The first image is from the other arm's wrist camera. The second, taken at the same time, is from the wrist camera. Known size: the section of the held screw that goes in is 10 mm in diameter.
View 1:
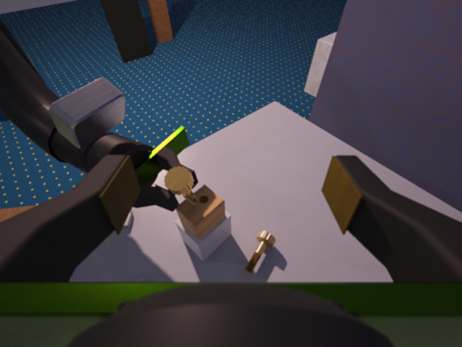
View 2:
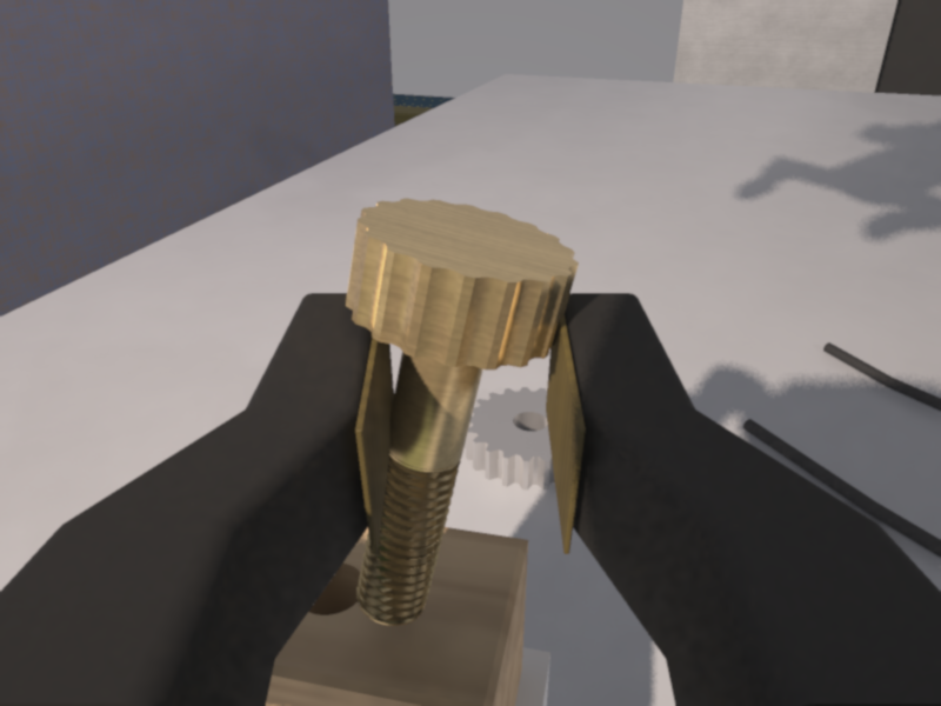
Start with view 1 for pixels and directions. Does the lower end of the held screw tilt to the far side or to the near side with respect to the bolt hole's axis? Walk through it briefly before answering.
Lower end at (192, 201)
50 mm back along its center line: (178, 180)
If it were straight, that would be at (184, 171)
The difference has a component of 6.8 px to the near side
At about 0.86 px/mm, that's 6.8 / 0.86 = 7.9 mm
Its upper end leans asin(7.9 / 50) = 9° that way, so its lower end points to the far side
So: far side
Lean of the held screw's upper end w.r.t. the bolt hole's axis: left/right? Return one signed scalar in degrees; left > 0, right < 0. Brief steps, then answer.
Lower end at (192, 201)
50 mm back along its center line: (178, 180)
If it were straight, that would be at (184, 171)
The difference has a component of 7.6 px left
At about 1.15 px/mm, that's 7.6 / 1.15 = 6.6 mm
Its upper end leans asin(6.6 / 50) = 8° that way, so its lower end points right
So: 8
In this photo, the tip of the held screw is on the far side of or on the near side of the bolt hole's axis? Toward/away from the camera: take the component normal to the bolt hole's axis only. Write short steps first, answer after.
View 1: lower end at (192, 201), bolt hole at (203, 199)
View 2: lower end at (391, 599), bolt hole at (330, 587)
Let g be the gap along the axis, d the offset away from view 1's camera, and s the offset to the right in view 1
s ≈ -12.0 mm
In view 1 it looks 0.6 mm out along the axis: 0.55 g + 0.84 d + 0.04 s = 0.6
In view 2 it looks -3.2 mm out along the axis: 0.7 g - 0.38 d + 0.6 s = -3.2
Solving: g = 4.7 mm, d = -1.8 mm
So: near side
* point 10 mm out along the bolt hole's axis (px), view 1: (202, 194)
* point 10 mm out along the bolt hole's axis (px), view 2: (324, 538)
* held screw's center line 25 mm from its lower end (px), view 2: (422, 456)
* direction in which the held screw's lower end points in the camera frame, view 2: [-0.20, 0.87, 0.45]
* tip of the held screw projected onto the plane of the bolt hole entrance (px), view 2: (392, 623)
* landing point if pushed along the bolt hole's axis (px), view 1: (193, 203)
